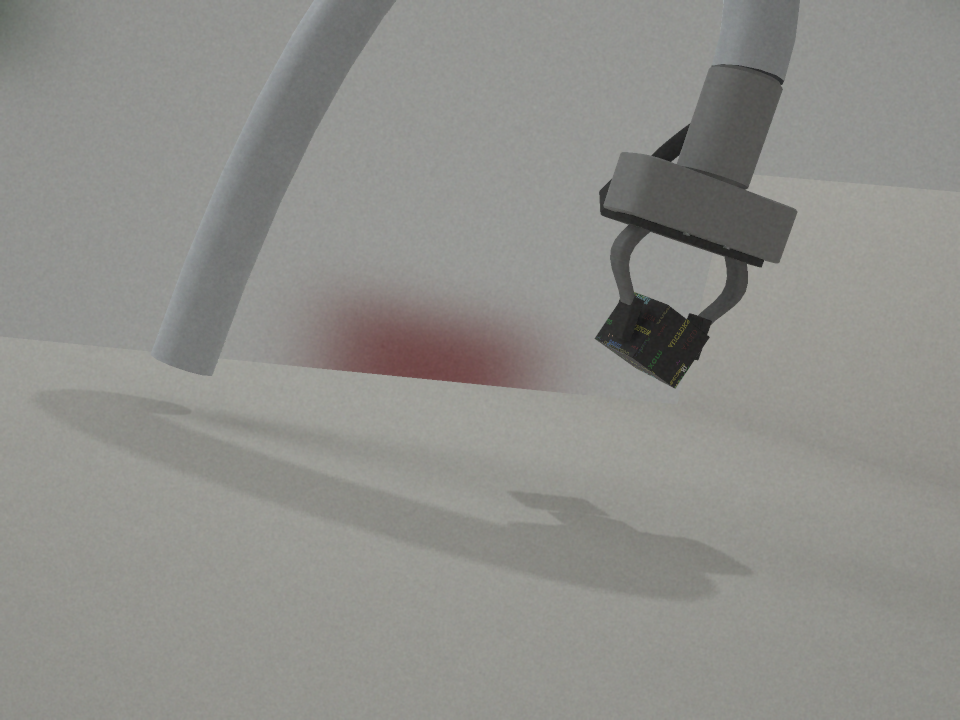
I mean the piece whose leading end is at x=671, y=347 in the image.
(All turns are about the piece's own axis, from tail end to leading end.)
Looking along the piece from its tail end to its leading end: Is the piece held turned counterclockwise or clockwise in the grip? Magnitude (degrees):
counterclockwise, 18°
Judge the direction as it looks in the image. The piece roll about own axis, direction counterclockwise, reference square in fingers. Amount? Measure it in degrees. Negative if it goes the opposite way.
-18
